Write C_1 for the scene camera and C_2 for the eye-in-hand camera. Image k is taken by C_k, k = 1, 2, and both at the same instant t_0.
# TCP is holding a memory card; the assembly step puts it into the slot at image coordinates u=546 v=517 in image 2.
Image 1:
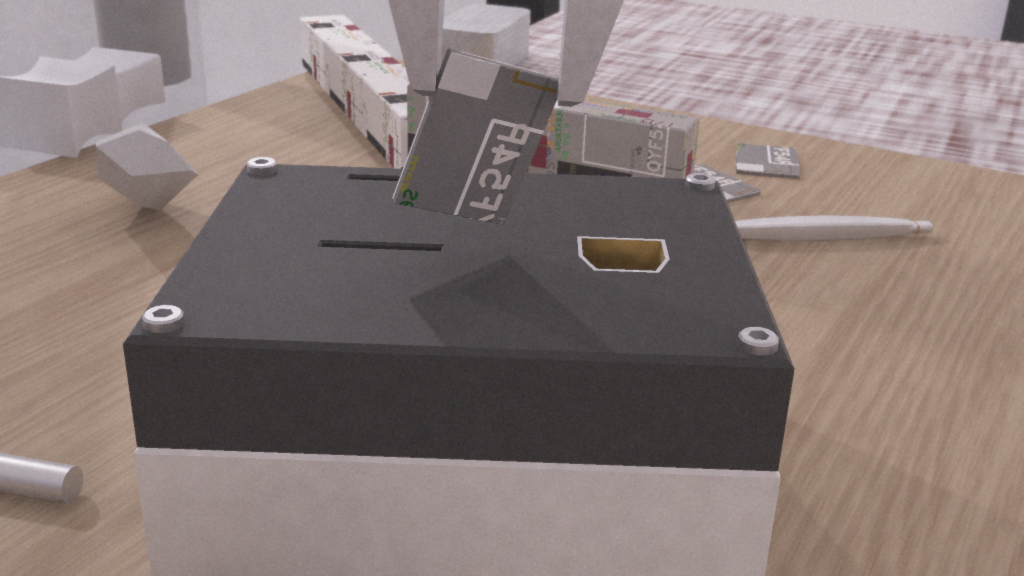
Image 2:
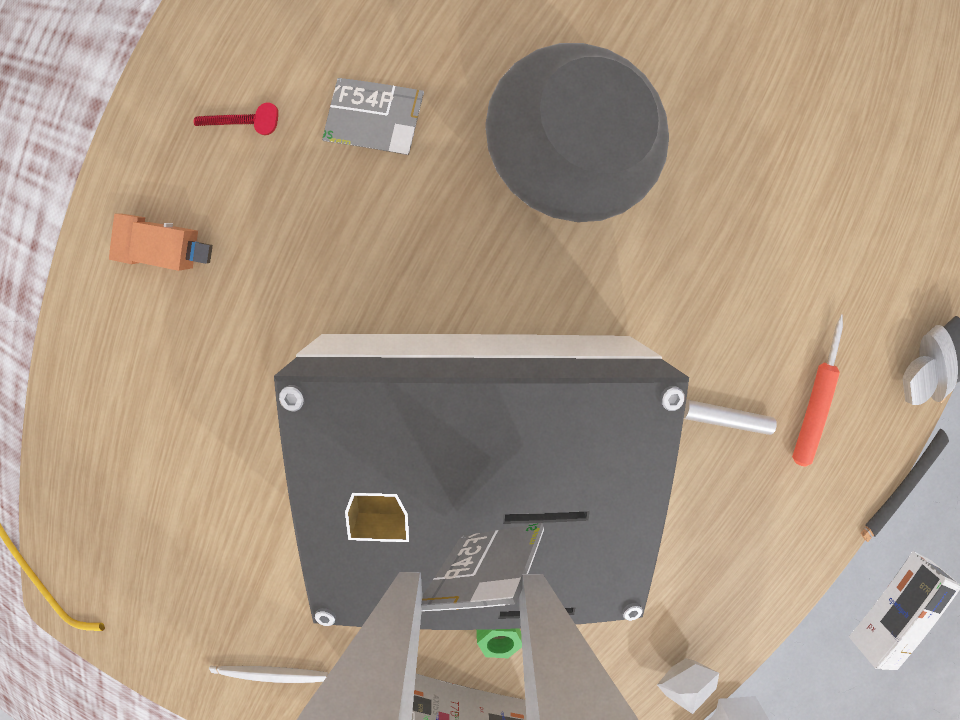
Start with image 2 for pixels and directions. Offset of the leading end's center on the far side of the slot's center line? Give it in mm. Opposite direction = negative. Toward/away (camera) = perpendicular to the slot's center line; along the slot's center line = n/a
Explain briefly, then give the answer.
Image 2: leading end at (501, 532), slot at (546, 517)
Image 1: leading end at (449, 212), slot at (381, 245)
Let g be the gap along the axis, d the offset away from image 2's camera, and s the offset to the right in image 2
s ≈ -13.2 mm
In image 2 it looks 0.4 mm out along the axis: 0.56 g + 0.83 d + 0.07 s = 0.4
In image 1 it looks 6.3 mm out along the axis: 0.91 g + 0.4 d - 0.04 s = 6.3
Solving: g = 8.0 mm, d = -3.8 mm
Answer: -3.8

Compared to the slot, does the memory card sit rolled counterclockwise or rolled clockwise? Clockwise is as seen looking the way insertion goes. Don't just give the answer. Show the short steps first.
Across its leading end, its midline runs from (462, 538) to (543, 525)
Matched to the slot, that would run from (459, 525) to (545, 539)
So it's rolled about 21° counterclockwise
Answer: Counterclockwise

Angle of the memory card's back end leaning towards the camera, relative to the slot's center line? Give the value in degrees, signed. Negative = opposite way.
6

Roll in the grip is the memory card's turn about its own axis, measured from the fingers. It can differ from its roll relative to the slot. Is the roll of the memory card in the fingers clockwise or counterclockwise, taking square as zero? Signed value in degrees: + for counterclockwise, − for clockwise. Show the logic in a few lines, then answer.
Across its leading end, its midline runs from (462, 538) to (543, 525)
Square in the fingers, that would run from (459, 525) to (545, 539)
So it's rolled about 22° counterclockwise
Answer: 22
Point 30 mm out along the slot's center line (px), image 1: (377, 101)
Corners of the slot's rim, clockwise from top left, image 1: (322, 240), (441, 245), (440, 250), (320, 245)
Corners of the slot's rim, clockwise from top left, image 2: (505, 515), (587, 512), (586, 519), (504, 522)
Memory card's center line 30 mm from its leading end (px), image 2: (467, 600)
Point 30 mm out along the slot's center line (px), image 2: (566, 582)
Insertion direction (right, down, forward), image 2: [-0.04, -0.24, 0.97]
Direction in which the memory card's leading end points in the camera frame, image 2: [0.30, -0.21, 0.93]
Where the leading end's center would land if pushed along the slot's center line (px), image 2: (499, 517)
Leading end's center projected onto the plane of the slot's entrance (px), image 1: (448, 249)

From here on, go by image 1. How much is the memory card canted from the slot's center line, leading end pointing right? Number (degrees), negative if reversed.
-19
